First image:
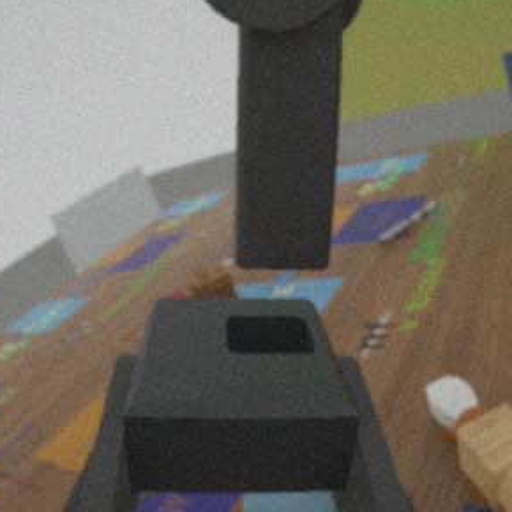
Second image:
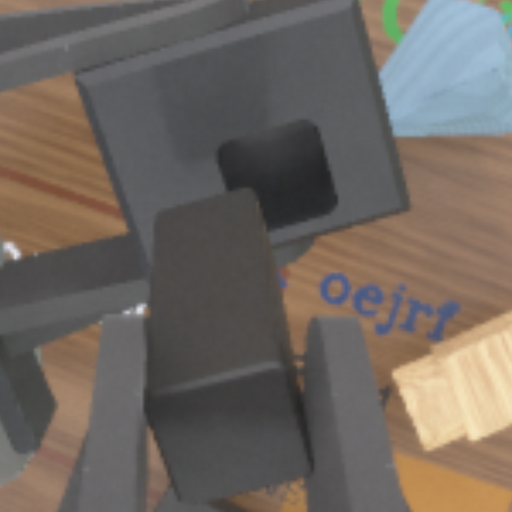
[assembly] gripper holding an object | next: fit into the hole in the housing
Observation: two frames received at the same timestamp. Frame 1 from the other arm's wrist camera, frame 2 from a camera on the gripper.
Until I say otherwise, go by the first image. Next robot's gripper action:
Shift the object 1.0 mm to the left and 11.5 mm further from the camera. Then push it straight in.
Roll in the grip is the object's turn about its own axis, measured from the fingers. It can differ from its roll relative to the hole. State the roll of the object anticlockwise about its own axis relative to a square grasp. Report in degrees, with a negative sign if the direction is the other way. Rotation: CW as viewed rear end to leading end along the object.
17
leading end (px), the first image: x=278, y=255
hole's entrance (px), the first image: x=269, y=333
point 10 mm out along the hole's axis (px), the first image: x=271, y=290
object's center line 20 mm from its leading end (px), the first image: x=283, y=144
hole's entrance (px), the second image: x=277, y=178
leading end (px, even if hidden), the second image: x=216, y=244
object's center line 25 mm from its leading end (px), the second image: x=222, y=319
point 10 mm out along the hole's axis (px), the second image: x=282, y=199
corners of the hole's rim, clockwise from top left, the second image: x=211, y=145, x=315, y=115, x=341, y=210, x=241, y=239
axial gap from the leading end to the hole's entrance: 21.3 mm
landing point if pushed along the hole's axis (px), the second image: x=213, y=195
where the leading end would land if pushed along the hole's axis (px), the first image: x=272, y=360
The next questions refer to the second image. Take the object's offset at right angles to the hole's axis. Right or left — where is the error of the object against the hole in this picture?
Left
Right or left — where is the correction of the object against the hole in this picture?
Right
